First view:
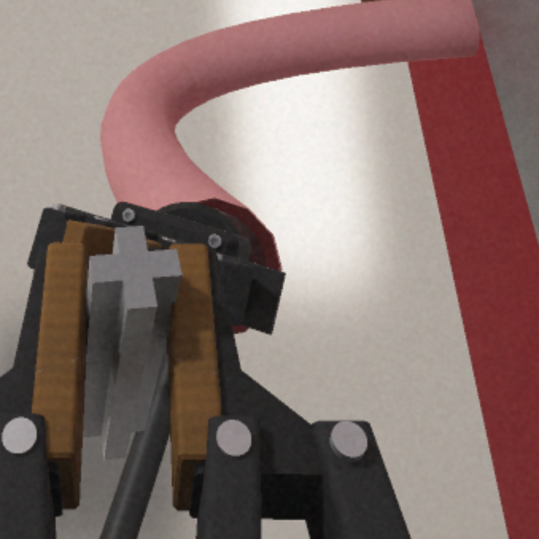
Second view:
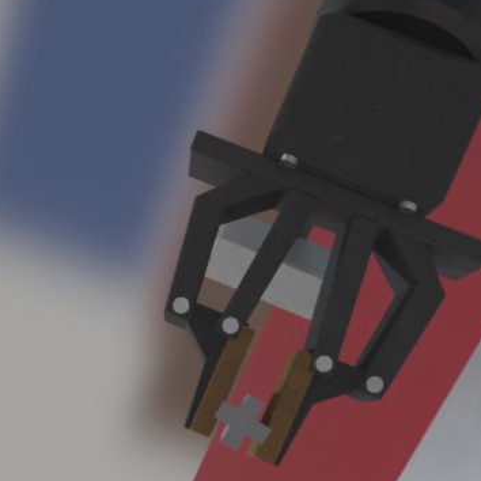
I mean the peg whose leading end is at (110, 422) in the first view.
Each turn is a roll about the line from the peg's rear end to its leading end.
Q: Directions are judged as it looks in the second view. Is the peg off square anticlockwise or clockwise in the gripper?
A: Clockwise
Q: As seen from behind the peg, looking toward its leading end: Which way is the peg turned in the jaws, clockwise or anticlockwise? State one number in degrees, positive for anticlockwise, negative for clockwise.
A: 8
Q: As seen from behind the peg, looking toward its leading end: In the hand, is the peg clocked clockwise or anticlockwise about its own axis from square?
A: Anticlockwise
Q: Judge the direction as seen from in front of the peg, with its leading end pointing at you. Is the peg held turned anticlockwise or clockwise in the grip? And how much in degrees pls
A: Clockwise, 8 deg
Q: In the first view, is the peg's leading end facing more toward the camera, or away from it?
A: Away
